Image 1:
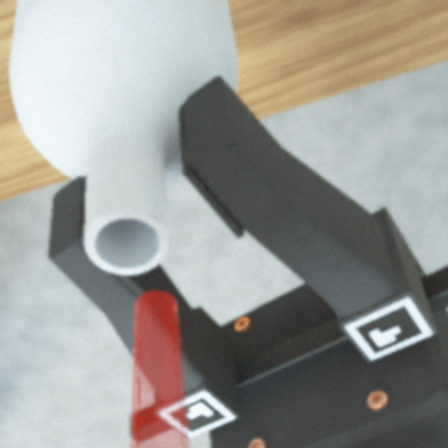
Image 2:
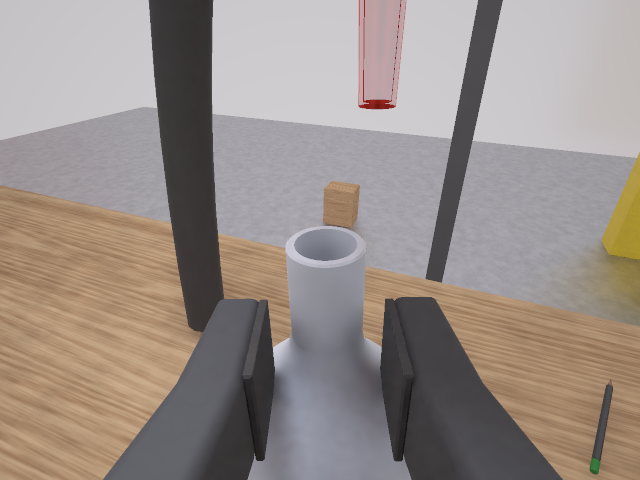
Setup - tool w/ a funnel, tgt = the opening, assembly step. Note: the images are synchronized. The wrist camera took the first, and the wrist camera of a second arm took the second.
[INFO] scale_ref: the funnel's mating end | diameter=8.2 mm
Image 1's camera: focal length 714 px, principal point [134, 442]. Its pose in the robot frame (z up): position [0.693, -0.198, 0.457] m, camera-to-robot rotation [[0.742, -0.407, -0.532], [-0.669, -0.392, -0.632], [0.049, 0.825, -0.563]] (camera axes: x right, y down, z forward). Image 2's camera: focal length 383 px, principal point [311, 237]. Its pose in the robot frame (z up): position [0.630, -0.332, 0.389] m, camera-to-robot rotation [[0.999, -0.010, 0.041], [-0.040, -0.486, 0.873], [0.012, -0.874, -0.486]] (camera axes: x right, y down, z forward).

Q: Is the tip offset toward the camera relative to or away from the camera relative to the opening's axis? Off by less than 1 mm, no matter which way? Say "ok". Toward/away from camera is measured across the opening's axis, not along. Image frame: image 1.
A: Toward
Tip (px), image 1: [155, 305]
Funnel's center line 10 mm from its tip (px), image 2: [380, 42]
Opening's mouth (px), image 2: [325, 243]
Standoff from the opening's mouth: 0.025 m
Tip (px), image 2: [376, 106]
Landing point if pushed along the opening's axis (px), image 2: [370, 231]
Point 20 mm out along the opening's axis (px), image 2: [324, 142]
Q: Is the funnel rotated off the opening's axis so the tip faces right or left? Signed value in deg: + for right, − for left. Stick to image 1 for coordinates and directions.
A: 1
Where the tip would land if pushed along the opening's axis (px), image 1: [151, 202]
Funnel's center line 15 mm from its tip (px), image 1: [158, 380]
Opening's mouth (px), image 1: [127, 244]
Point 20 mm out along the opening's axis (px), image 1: [128, 324]
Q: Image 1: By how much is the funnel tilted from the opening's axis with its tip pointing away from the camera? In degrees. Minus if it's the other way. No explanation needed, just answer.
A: 1
